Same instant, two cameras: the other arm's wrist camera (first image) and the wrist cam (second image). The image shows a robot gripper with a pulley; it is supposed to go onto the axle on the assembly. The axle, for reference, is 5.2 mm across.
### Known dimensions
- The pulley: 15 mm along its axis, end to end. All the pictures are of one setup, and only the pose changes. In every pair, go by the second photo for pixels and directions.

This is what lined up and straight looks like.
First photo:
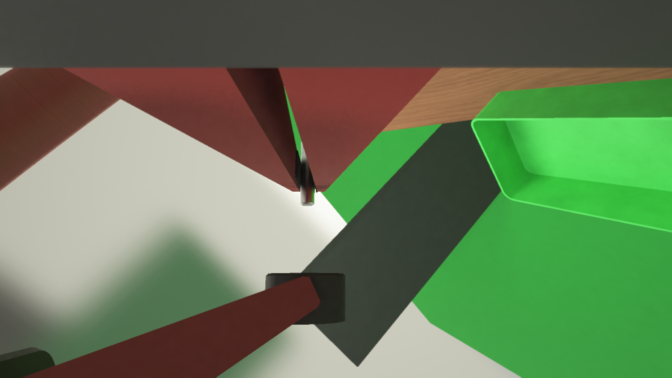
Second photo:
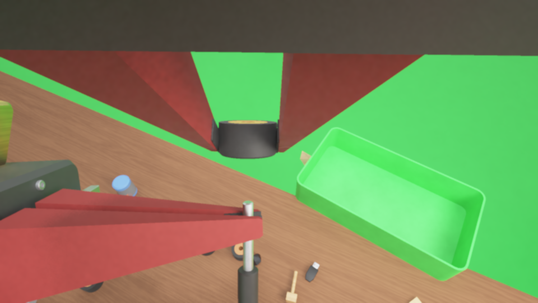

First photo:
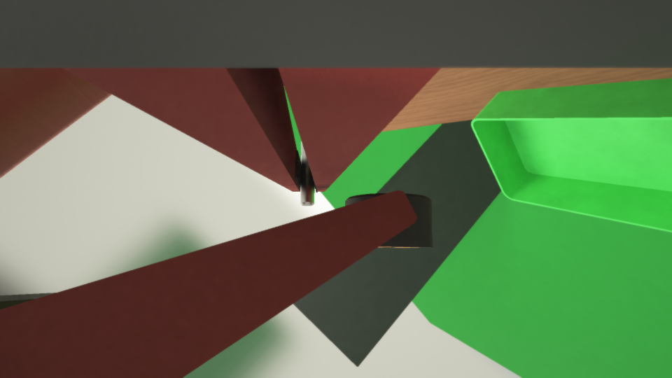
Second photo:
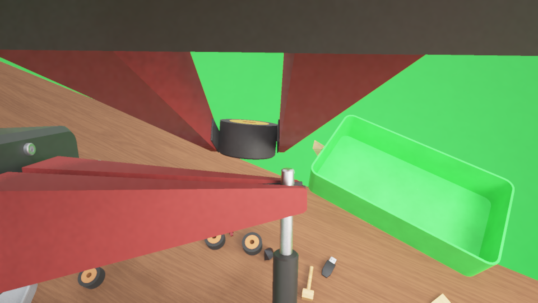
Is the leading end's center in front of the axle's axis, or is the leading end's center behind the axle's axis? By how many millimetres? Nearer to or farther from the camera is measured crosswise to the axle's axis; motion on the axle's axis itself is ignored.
Behind, 25.0 mm
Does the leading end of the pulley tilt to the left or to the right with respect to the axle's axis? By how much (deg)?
Left, 4 degrees
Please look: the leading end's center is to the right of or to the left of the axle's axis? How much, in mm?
Left, 17.4 mm
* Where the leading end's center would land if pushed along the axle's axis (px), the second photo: (246, 156)
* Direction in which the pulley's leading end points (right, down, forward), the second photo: [-0.09, 0.98, 0.18]
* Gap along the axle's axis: 1.1 mm

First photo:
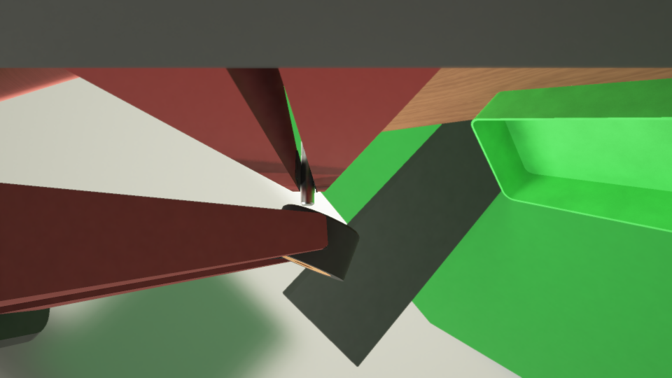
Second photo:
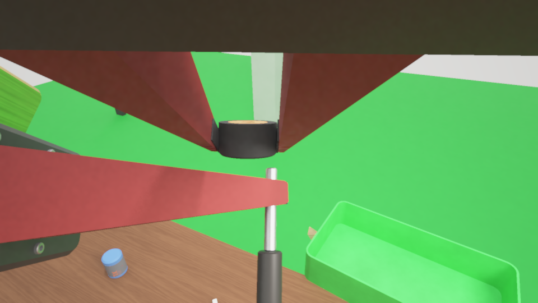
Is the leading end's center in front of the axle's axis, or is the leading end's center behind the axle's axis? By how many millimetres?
Behind, 4.9 mm
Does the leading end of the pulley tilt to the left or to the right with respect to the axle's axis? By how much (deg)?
Right, 1 degree
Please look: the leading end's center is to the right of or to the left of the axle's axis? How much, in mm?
Left, 10.9 mm
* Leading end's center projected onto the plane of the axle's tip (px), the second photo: (247, 169)
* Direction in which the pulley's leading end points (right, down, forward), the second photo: [-0.01, 0.99, 0.17]
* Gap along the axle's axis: 7.4 mm

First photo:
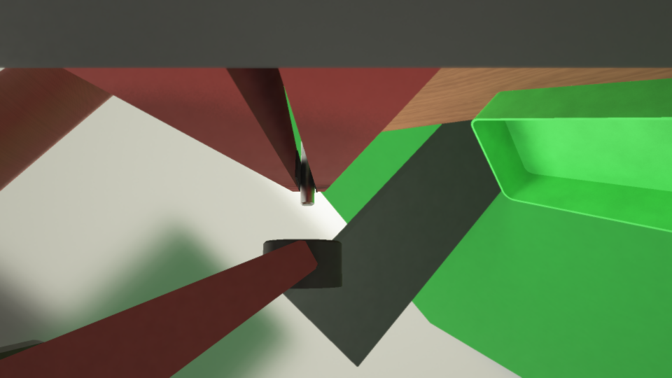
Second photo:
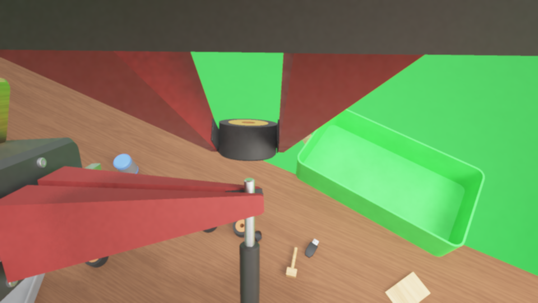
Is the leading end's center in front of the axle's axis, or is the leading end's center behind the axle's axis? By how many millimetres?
In front, 1.2 mm
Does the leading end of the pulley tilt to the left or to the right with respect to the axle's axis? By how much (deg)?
Left, 2 degrees
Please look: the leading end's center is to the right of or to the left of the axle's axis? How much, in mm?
Left, 0.7 mm
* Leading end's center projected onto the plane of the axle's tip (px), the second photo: (247, 180)
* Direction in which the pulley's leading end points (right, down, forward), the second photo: [-0.04, 0.97, 0.23]
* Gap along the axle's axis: 13.0 mm
